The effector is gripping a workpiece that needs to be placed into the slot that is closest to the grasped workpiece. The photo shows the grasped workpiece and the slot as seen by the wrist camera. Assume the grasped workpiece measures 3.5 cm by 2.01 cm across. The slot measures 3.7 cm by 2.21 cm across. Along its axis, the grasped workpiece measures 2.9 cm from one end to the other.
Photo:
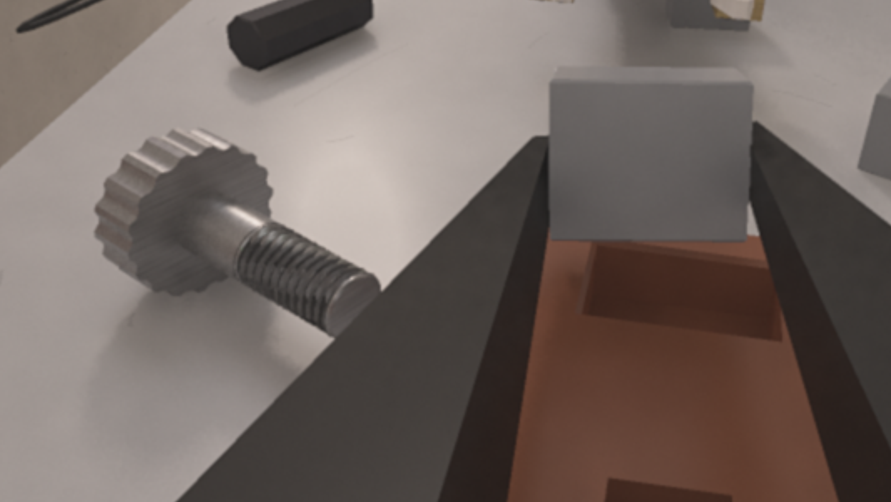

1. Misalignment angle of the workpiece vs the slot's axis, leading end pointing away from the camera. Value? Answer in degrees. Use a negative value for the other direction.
-18
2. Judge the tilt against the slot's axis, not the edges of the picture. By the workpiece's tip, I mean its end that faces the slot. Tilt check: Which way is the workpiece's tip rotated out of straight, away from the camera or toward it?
The tip is rotated 18° toward the camera.
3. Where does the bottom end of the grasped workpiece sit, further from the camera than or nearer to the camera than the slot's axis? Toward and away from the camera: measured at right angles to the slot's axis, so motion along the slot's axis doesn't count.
Further
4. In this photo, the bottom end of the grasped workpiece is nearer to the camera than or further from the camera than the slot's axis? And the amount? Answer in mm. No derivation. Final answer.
2 mm further
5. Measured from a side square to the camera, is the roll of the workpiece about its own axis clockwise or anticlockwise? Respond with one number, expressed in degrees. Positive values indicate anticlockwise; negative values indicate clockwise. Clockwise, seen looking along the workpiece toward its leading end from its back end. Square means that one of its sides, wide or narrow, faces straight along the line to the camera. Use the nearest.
3
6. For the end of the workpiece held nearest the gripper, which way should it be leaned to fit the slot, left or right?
right
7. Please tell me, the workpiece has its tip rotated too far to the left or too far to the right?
Too far to the right.
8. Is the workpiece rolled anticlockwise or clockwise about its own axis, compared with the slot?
Anticlockwise
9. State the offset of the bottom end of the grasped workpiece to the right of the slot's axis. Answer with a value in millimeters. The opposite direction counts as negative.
-9
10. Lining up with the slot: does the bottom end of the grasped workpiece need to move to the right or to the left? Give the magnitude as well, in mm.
9 mm right
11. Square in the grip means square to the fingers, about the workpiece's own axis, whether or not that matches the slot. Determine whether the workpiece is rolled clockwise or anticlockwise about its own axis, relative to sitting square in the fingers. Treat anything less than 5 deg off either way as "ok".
ok
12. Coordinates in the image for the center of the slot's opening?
(685, 286)
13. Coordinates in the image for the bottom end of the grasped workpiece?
(646, 226)
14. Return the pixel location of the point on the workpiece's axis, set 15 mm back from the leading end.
(647, 148)
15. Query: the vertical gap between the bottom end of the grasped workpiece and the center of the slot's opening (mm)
11
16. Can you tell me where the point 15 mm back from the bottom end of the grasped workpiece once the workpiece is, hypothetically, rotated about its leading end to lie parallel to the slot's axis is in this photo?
(655, 157)
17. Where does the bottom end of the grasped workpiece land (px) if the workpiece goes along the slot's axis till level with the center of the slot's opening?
(640, 274)
